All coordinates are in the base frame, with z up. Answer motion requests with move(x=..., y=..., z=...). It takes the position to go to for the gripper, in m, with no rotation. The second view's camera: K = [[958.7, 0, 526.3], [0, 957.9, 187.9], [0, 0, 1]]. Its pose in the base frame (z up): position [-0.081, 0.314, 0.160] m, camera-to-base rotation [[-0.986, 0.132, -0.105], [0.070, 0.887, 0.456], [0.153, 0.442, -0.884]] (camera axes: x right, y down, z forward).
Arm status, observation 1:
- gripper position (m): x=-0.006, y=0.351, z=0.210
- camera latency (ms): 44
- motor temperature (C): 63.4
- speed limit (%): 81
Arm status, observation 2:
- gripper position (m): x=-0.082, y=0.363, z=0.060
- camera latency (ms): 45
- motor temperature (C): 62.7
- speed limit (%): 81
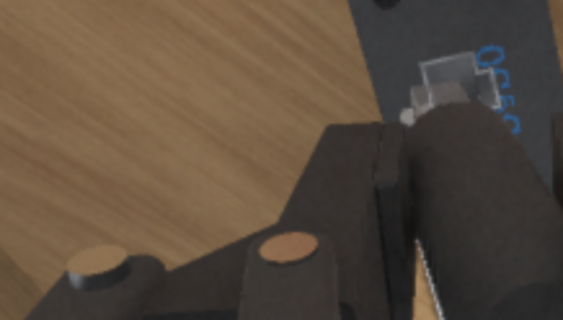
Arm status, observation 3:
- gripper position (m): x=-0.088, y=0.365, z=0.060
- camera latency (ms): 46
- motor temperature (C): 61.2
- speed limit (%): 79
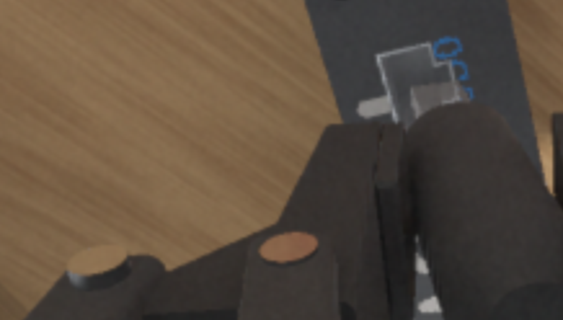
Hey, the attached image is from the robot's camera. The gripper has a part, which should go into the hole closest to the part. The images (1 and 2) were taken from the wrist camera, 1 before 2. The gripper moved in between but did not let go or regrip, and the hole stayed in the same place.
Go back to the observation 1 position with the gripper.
move(x=-0.006, y=0.351, z=0.210)
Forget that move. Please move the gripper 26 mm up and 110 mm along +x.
move(x=0.022, y=0.365, z=0.086)
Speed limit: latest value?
79%
